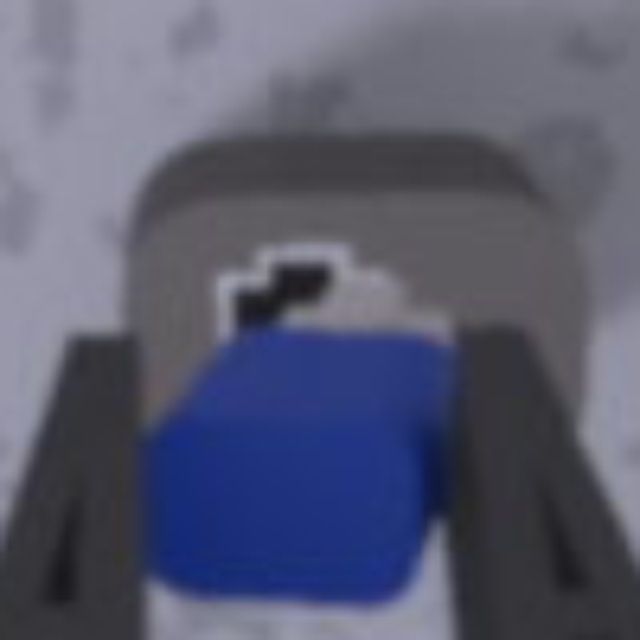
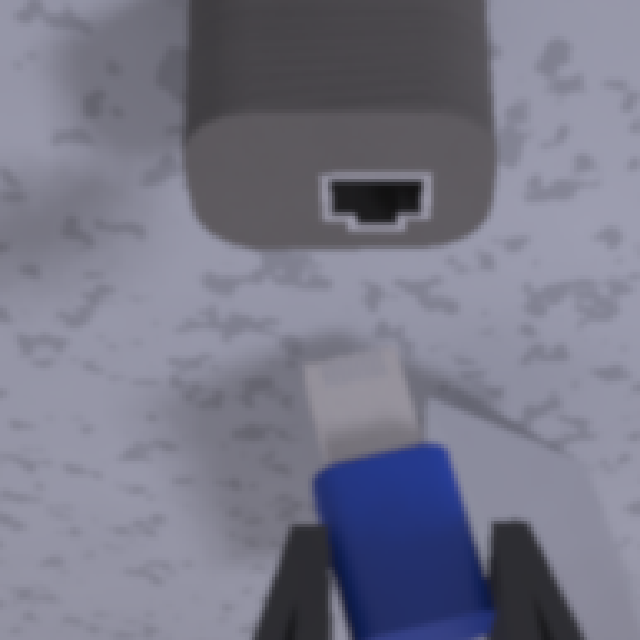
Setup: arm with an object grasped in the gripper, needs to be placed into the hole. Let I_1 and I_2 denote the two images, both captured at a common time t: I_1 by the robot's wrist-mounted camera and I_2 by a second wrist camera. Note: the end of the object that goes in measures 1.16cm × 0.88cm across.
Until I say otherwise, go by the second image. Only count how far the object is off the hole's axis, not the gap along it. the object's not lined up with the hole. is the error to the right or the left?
to the left

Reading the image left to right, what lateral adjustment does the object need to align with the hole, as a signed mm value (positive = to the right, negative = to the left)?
+4.0 mm

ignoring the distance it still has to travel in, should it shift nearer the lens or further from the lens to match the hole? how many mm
nearer the lens, 4.2 mm

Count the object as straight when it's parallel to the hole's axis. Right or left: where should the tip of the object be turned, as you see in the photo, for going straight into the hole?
right
